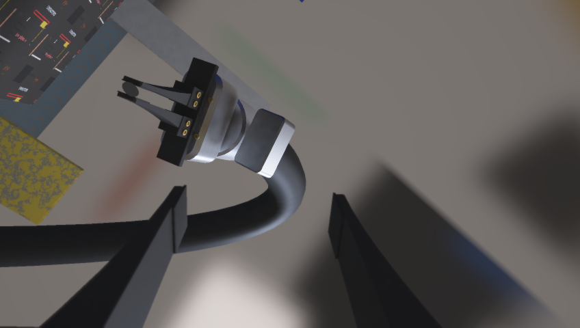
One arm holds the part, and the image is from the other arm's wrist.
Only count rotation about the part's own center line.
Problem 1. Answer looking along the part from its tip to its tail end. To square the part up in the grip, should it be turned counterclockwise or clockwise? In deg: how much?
21° counterclockwise
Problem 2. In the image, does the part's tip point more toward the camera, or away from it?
Toward
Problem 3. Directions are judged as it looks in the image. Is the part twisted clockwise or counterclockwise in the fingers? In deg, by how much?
21° clockwise
